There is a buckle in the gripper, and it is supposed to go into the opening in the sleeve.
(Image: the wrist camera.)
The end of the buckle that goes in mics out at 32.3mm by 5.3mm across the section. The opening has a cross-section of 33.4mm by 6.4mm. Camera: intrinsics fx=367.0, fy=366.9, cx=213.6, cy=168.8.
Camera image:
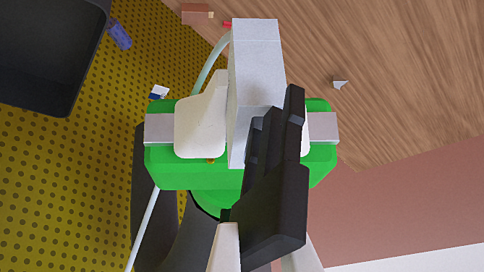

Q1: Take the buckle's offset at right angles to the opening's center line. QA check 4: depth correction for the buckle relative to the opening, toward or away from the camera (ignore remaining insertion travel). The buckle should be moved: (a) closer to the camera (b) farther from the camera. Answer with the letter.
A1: b
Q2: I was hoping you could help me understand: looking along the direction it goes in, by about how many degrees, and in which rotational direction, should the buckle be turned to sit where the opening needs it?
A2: 18° counterclockwise
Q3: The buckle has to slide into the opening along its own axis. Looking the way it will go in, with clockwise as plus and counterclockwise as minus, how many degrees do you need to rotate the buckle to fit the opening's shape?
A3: -18°
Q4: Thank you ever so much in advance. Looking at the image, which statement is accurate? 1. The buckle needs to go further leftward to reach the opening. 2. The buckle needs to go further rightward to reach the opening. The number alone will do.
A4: 1
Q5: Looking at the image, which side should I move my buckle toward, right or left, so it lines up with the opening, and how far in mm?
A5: Left, 8.3 mm
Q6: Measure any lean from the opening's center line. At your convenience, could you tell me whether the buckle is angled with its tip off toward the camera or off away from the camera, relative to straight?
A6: Away
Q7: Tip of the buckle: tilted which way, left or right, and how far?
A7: 10° to the right
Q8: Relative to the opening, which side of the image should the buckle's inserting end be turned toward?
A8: Left
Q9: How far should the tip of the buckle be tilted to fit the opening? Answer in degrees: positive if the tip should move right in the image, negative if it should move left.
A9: -10°
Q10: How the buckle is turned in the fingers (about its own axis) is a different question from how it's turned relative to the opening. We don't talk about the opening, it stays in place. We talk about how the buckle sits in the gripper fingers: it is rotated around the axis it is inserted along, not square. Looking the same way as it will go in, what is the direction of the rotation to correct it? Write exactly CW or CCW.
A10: CCW
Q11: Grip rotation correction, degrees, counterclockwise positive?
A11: +20°
